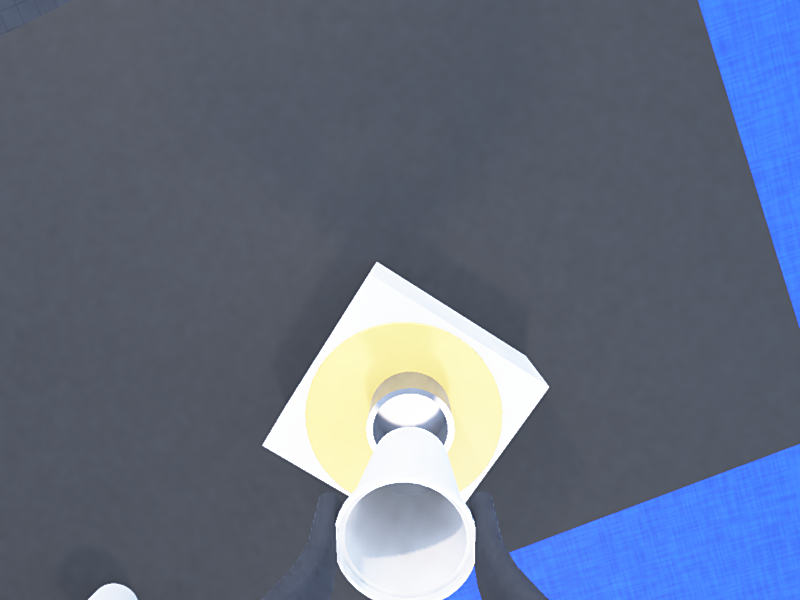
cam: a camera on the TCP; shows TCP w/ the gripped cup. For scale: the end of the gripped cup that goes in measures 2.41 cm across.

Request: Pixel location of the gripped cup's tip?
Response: (410, 462)
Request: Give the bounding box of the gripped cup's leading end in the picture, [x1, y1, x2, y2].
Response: [373, 426, 448, 496]
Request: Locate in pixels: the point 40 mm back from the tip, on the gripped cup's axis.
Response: (405, 541)
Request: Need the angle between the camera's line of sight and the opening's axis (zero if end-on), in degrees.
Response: 24.3°
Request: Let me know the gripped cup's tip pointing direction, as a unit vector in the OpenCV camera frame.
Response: [0.05, -0.18, 0.98]
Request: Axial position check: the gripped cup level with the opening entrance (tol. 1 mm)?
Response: No
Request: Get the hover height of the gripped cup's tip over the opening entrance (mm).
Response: 25 mm
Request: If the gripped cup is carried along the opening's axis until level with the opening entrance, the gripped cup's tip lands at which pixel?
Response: (410, 428)
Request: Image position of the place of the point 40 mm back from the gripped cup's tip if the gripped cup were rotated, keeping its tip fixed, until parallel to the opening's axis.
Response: (411, 541)
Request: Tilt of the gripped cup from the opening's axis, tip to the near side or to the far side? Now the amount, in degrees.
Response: 0.0°
